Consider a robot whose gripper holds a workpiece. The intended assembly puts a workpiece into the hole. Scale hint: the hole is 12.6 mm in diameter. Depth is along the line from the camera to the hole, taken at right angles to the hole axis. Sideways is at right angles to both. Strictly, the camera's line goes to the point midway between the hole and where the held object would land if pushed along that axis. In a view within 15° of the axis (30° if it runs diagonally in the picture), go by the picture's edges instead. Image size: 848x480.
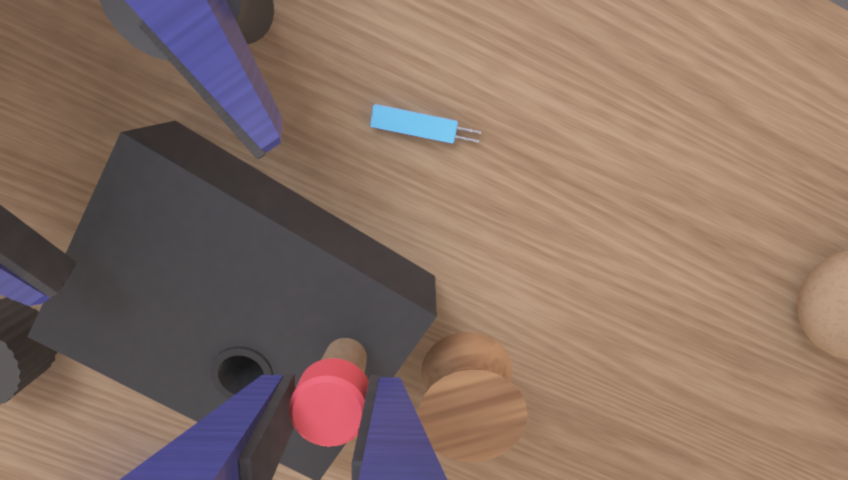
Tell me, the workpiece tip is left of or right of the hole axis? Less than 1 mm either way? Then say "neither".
right

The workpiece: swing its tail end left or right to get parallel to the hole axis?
right

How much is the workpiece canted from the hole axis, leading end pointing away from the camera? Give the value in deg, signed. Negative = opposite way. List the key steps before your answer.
If it were straight, the workpiece would be seen about 31° from end-on
It's seen about 27° from end-on
Its tail end leans 31 - 27 = 4° closer to the camera, so its leading end points farther from the camera
Answer: 4

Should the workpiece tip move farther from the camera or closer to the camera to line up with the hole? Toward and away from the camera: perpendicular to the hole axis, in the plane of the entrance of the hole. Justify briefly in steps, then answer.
Leading end at (345, 357), hole at (241, 375)
Gap along the axis ≈ 3.6 mm
Pushed straight in, it lands at (347, 350)
Its miss has a component of 63.5 px closer to the camera
Scale that way ≈ 3.24 px/mm
Offset = 63.5 / 3.24 = 19.6 mm
Answer: farther
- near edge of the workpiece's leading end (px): (354, 339)
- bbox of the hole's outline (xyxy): [217, 355, 264, 395]
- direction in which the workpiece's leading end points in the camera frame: [0.00, -0.22, 0.97]
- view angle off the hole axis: 37°
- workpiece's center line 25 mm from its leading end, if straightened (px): (329, 417)
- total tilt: 5°
